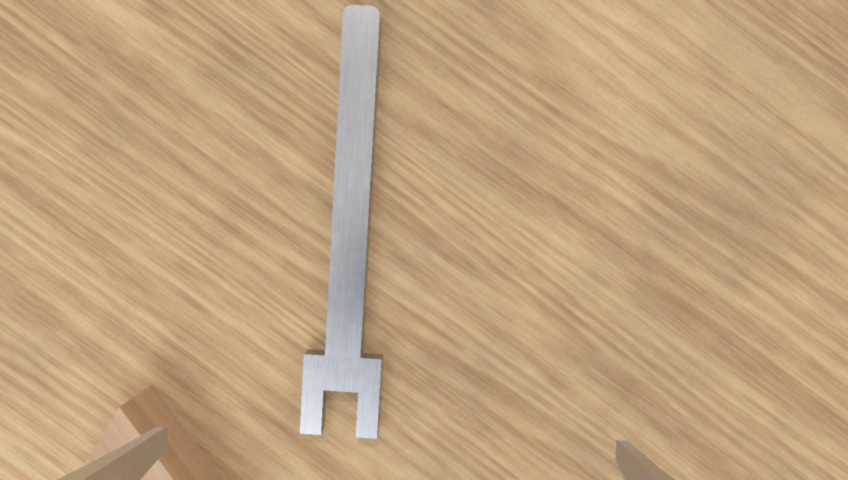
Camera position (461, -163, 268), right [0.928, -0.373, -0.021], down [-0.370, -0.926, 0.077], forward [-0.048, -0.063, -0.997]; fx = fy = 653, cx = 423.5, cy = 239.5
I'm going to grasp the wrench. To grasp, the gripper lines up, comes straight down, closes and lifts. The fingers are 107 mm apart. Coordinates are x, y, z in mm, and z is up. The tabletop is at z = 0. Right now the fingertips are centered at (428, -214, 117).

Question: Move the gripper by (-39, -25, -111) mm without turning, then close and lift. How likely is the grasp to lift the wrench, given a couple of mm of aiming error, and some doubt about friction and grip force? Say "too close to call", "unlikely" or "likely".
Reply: likely

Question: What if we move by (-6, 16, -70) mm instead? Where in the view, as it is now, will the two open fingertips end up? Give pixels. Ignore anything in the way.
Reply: (215, 325) and (526, 333)

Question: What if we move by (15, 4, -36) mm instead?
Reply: (258, 359) and (625, 369)

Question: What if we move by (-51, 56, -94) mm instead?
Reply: (90, 257) and (369, 263)

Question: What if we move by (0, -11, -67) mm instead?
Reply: (262, 392) and (575, 400)

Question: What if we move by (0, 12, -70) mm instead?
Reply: (237, 330) and (548, 338)
